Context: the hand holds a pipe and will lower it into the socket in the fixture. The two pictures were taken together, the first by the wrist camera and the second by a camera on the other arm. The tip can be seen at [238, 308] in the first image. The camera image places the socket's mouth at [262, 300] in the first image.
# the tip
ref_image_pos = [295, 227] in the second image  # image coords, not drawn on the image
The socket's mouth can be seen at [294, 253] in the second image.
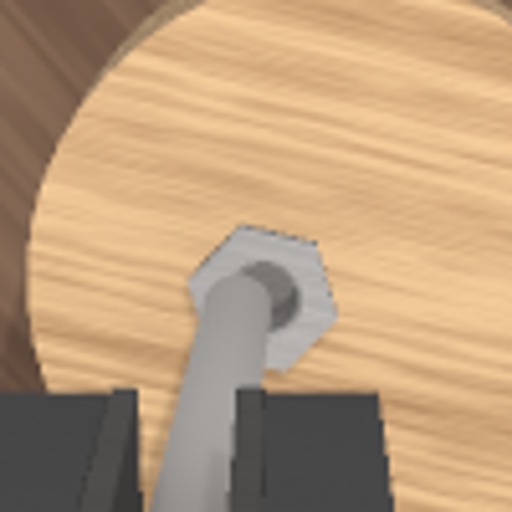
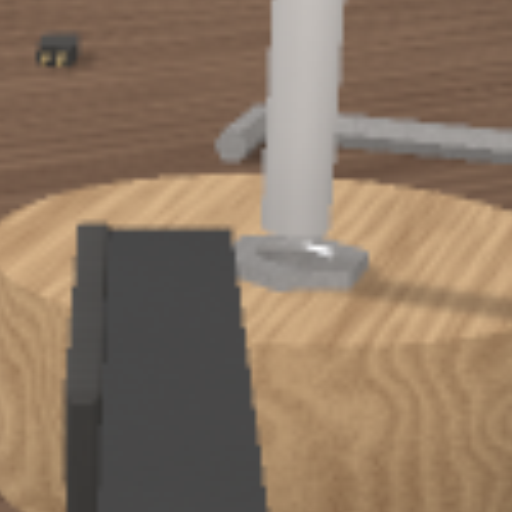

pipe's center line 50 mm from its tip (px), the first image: [209, 451]
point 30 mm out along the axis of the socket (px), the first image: [259, 376]
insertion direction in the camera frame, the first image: [-0.01, -0.37, 0.93]
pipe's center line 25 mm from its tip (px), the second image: [308, 5]
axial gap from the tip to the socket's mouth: 3.8 mm
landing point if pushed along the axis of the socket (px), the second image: [293, 260]
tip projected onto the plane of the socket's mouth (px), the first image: [238, 299]
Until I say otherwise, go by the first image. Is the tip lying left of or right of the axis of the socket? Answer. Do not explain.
left
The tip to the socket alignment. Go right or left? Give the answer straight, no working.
right
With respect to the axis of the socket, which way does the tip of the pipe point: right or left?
right
